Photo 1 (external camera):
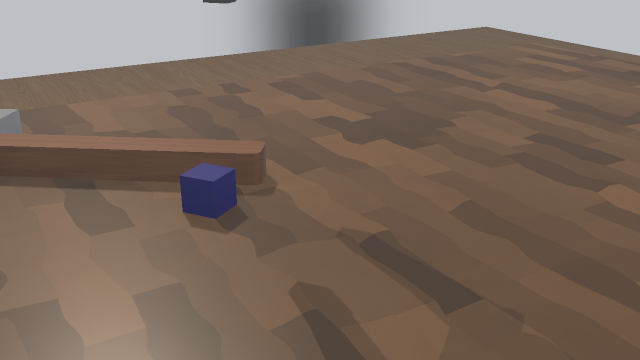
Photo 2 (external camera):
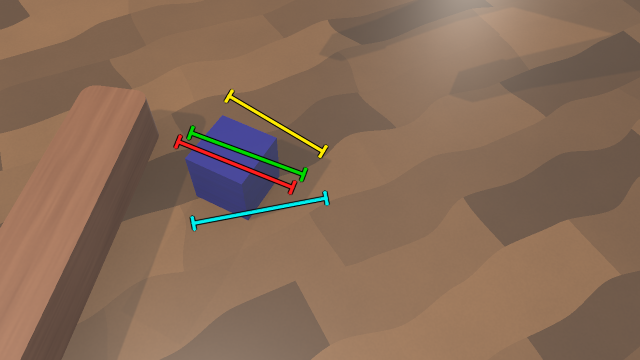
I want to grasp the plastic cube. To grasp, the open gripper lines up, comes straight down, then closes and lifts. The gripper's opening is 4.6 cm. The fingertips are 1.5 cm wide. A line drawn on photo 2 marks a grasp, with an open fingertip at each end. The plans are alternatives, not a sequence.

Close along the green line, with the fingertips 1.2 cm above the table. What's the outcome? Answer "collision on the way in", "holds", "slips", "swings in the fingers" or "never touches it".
holds

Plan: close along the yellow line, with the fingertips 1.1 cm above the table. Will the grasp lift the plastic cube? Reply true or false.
false

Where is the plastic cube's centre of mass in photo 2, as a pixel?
(235, 167)

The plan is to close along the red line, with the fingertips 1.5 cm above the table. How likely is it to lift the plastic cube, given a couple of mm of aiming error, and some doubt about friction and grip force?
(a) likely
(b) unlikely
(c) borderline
a
